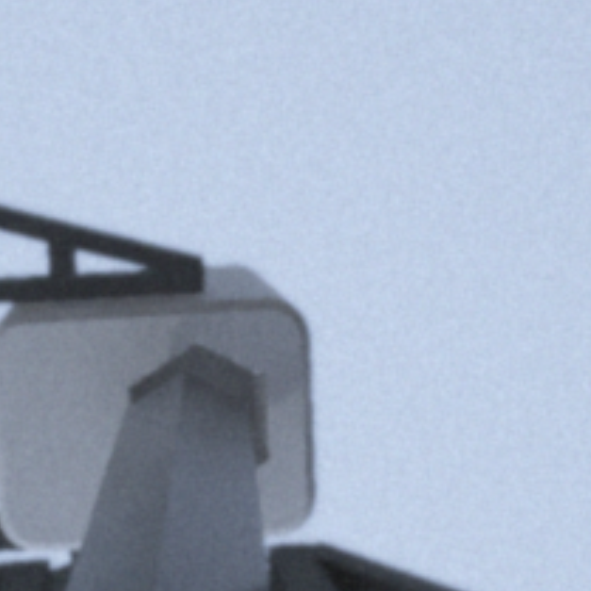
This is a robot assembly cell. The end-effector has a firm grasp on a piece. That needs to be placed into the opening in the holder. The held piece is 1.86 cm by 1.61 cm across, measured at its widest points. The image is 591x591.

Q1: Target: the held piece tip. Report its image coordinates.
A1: (188, 440)

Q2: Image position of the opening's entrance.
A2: (200, 421)

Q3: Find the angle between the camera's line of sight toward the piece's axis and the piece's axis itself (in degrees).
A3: 12°

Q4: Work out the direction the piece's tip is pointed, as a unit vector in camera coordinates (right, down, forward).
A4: [0.01, -0.24, 0.97]

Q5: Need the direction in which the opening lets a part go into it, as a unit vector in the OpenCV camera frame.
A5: [-0.04, -0.22, 0.97]

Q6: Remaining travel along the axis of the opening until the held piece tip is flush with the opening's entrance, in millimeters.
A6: Hard to tell from nearly end-on: about 0 to 14 mm. A side view would help.

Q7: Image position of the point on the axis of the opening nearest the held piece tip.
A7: (202, 429)

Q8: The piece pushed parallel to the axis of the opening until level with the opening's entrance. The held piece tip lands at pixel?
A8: (186, 432)

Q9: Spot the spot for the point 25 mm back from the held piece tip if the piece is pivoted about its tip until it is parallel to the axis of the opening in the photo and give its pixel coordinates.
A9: (196, 480)

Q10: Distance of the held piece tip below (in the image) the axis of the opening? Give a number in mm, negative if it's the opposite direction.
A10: 1.4

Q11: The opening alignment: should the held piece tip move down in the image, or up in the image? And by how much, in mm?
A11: Up, 1.4 mm

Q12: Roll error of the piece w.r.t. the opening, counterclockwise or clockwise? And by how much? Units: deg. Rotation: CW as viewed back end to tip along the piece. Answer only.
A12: 0°

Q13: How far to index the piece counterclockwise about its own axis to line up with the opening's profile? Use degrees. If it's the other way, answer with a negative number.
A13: 0

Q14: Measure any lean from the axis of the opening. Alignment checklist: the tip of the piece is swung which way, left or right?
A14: right

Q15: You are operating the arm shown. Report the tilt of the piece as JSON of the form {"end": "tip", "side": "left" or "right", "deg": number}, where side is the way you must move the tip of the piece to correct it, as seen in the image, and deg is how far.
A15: {"end": "tip", "side": "left", "deg": 3}
